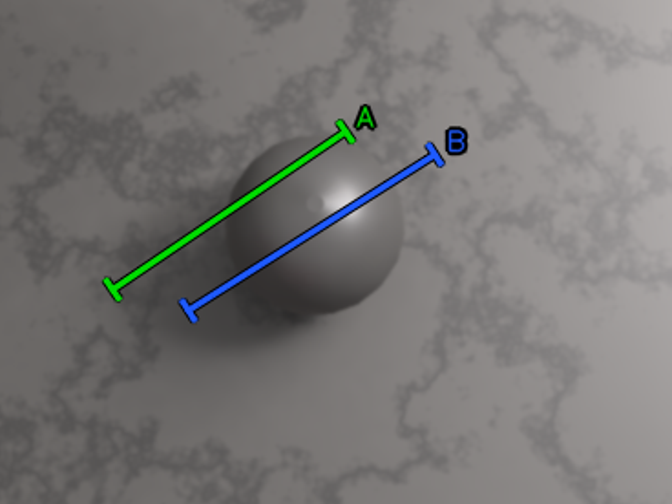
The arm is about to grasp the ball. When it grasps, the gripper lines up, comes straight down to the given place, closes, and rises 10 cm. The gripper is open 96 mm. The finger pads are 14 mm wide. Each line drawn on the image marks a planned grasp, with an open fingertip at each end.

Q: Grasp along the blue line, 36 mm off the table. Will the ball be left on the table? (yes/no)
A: no
